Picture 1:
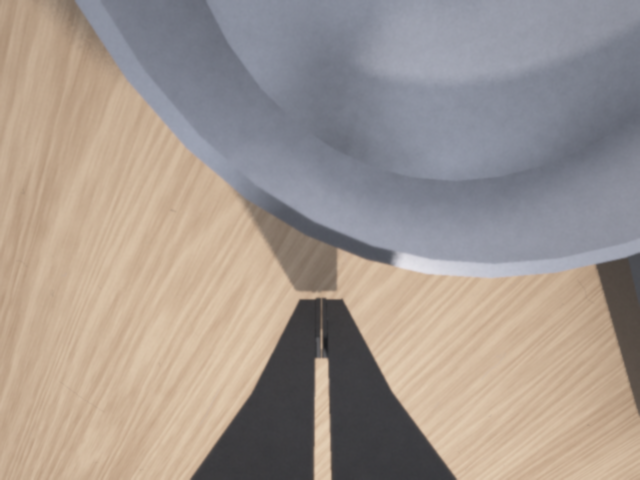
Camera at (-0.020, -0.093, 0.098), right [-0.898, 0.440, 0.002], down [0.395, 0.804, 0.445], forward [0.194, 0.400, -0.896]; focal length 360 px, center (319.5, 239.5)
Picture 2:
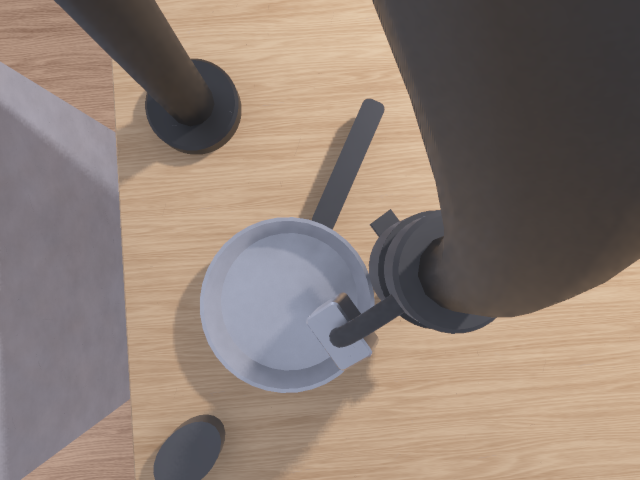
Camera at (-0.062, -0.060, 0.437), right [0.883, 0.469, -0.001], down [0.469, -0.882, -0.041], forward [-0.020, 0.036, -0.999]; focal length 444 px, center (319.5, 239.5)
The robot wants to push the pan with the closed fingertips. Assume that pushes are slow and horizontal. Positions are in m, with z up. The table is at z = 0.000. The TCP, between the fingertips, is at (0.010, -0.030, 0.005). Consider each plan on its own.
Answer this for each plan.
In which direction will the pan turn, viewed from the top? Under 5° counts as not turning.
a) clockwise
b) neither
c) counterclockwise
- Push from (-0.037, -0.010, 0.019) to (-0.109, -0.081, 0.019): c
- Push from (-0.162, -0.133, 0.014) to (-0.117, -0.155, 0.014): c
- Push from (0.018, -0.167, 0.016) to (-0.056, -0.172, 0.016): a
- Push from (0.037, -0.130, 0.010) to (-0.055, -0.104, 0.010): b
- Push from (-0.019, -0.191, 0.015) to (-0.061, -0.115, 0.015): b
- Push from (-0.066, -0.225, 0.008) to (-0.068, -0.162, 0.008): b
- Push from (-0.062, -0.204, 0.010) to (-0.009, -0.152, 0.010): c
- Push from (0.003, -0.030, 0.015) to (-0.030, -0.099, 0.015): a
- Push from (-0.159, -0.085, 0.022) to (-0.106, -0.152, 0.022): c
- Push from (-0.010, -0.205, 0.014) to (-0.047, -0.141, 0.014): b
